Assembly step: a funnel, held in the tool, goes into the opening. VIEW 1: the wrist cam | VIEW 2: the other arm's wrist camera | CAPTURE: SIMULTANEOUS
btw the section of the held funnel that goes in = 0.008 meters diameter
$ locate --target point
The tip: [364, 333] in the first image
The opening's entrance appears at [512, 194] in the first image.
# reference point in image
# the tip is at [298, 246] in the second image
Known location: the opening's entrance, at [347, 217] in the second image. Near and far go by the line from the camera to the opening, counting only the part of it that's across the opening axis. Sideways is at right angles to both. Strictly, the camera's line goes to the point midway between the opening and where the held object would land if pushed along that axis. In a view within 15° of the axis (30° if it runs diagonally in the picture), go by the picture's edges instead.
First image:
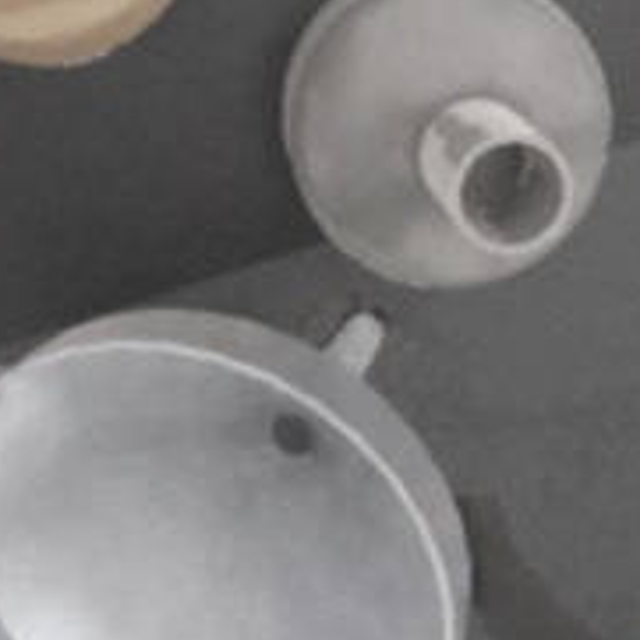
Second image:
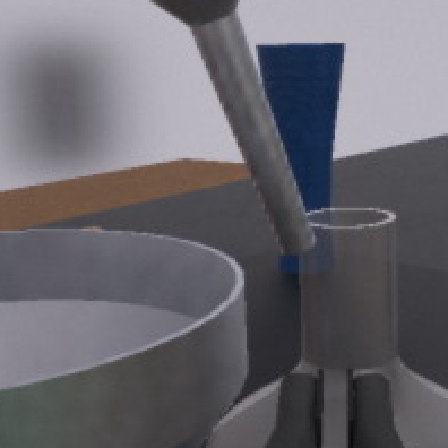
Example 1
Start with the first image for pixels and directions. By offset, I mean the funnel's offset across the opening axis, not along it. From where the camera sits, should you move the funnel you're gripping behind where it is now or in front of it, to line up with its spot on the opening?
In front
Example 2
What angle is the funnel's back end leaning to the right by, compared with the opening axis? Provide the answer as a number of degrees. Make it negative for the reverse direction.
-18
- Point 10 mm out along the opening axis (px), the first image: [526, 209]
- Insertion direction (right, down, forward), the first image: [0.01, -0.29, 0.96]
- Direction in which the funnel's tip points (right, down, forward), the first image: [0.35, -0.29, 0.89]
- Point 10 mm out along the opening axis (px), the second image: [346, 170]
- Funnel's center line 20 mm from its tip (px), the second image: [259, 143]
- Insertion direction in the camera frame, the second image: [0.02, 0.98, 0.21]
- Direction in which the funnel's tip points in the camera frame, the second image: [0.31, 0.87, 0.38]
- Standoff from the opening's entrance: 2 mm
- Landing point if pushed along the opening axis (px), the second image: [298, 255]
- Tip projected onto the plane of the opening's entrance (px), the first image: [363, 330]
